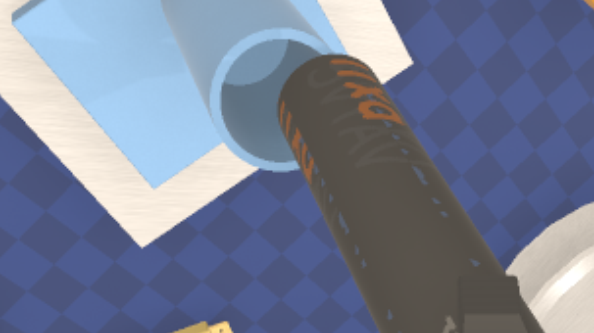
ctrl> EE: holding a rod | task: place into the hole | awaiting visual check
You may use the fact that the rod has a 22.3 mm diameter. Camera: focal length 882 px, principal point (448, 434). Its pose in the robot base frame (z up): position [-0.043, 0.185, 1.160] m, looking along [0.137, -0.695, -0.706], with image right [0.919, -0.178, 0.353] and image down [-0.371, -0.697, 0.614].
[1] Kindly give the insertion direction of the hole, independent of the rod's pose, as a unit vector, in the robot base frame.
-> [0.00, 0.00, -1.00]
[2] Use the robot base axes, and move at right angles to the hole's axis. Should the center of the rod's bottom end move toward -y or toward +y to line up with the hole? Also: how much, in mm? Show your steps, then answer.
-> Move to the right ≈ -9.5 mm, along [0.98, -0.19, 0.00]
Move toward the bottom of the picture ≈ -1.5 mm, along [-0.19, -0.98, 0.00]
y: -9.5 × -0.19 + -1.5 × -0.98 = 3.3 mm
=> +y, 3.3 mm
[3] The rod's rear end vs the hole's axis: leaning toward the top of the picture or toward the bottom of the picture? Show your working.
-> Tip at (331, 107)
50 mm back along its center line: (413, 252)
If it were straight, that would be at (409, 214)
The difference has a component of 40.0 px toward the bottom of the picture
At about 5.4 px/mm, that's 40.0 / 5.4 = 7.4 mm
Its rear end leans asin(7.4 / 50) = 9° that way, so its tip points toward the top of the picture
=> Down
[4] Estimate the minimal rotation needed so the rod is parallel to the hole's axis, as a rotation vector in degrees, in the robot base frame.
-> [-9, 1, 0]
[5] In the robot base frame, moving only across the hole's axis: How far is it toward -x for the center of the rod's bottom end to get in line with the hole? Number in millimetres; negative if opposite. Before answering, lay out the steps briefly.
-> Move to the right ≈ -9.5 mm, along [0.98, -0.19, 0.00]
Move toward the bottom of the picture ≈ -1.5 mm, along [-0.19, -0.98, 0.00]
x: -9.5 × 0.98 + -1.5 × -0.19 = -9.0 mm
=> 9.0
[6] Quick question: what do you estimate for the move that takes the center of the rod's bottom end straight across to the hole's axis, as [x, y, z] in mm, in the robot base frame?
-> [-9.1, 3.3, 0.0]
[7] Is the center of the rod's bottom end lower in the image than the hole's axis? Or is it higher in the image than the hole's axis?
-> Lower
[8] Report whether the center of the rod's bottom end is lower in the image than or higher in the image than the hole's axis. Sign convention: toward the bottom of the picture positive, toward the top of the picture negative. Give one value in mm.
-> 1.5
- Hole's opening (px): (282, 103)
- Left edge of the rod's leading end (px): (277, 115)
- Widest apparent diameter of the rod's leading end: 109 px
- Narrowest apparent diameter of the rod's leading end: 98 px
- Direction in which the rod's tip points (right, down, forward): [-0.36, -0.72, 0.60]
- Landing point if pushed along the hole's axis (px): (328, 104)
